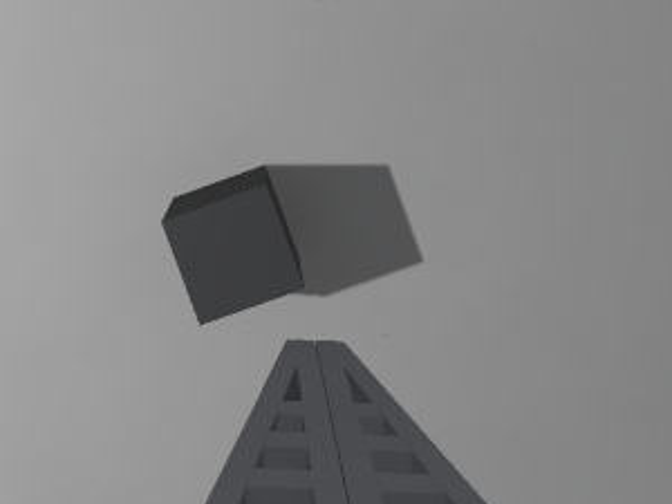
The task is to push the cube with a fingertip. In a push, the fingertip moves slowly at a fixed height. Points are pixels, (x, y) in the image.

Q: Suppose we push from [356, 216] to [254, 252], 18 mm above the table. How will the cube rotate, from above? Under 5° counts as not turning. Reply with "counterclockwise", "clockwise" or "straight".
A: clockwise
